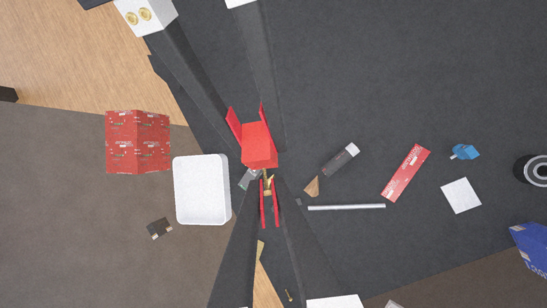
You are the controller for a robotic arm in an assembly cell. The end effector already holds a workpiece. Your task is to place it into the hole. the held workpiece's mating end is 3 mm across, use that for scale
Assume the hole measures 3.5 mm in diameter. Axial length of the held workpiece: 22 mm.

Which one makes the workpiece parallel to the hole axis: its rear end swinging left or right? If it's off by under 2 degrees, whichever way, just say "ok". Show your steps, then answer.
Leading end at (264, 168)
20 mm back along its center line: (267, 192)
If it were straight, that would be at (264, 192)
The difference has a component of 3.0 px right
At about 1.27 px/mm, that's 3.0 / 1.27 = 2.4 mm
Its rear end leans asin(2.4 / 20) = 7° that way, so its leading end points left
So: left
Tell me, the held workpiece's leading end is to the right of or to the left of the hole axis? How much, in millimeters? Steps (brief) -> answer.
Leading end at (264, 168), hole at (256, 167)
Gap along the axis ≈ 3.0 mm
Pushed straight in, it lands at (263, 164)
Its miss has a component of 7.1 px right
Scale that way ≈ 1.19 px/mm
Offset = 7.1 / 1.19 = 6.0 mm
So: right, 6.0 mm
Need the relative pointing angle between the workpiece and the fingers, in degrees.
51 degrees
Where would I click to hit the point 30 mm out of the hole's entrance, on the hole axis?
(257, 203)
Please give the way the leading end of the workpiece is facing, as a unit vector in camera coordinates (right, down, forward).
[-0.16, -0.92, 0.37]
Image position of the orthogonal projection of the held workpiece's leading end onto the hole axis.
(256, 170)
